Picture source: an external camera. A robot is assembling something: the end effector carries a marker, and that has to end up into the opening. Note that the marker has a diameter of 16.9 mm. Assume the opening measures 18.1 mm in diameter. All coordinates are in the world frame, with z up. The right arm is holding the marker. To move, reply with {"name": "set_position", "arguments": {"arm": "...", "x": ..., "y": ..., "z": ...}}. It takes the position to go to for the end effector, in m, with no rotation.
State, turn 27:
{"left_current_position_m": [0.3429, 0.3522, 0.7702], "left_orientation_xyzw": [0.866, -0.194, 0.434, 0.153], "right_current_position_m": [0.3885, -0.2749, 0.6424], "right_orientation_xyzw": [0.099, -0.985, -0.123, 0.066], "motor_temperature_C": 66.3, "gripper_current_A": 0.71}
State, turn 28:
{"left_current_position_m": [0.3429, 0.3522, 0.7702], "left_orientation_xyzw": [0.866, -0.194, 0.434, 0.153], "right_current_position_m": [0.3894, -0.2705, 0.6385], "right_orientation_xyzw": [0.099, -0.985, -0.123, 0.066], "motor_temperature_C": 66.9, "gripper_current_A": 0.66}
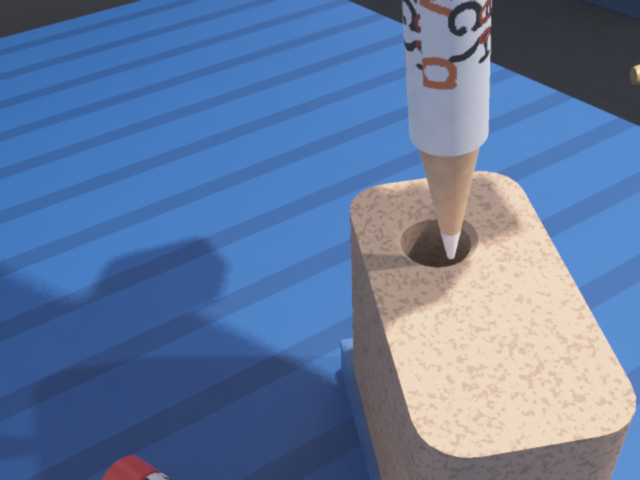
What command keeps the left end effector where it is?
{"name": "set_position", "arguments": {"arm": "left", "x": 0.3429, "y": 0.3522, "z": 0.7702}}
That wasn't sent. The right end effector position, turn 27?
[0.3885, -0.2749, 0.6424]
